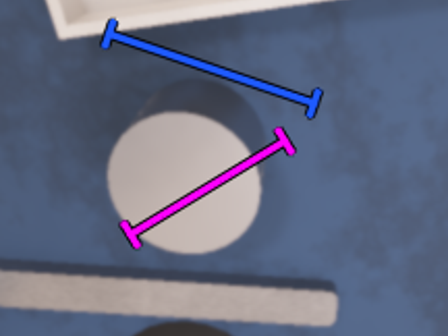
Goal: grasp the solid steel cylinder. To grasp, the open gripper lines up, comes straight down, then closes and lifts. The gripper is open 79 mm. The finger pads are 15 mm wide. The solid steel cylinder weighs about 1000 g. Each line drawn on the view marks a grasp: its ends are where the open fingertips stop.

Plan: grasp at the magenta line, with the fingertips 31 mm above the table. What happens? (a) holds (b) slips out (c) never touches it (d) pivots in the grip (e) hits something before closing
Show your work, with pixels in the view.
Open fingertips: [130, 234] and [284, 141]
Way in: clear.
The fingers overlap it by 18 mm from their tips.
Width at the pads: 57 mm
Once gripped, the pads press on it about 5° from head-on.
Weight: about 1000 g
Center of mass: [193, 164], 10 mm horizontally from the middle of where it's gripped
The pads can hold that.
Answer: a
